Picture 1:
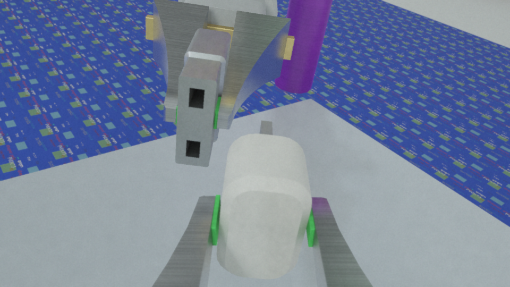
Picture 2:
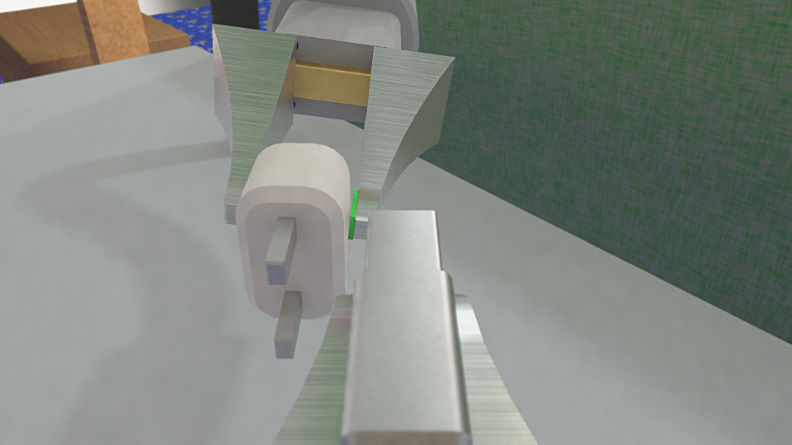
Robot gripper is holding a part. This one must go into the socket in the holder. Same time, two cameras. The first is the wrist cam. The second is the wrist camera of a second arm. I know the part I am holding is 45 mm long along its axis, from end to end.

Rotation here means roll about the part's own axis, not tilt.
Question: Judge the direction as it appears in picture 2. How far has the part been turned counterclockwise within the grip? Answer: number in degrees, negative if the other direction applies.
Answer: 6

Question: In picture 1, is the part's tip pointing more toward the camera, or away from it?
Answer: away

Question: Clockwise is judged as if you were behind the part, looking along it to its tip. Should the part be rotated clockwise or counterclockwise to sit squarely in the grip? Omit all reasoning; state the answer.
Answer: counterclockwise

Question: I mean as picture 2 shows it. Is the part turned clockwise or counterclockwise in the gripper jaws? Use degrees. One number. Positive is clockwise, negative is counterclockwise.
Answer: -6

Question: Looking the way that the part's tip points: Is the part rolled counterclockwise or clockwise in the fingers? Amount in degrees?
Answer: 6° clockwise
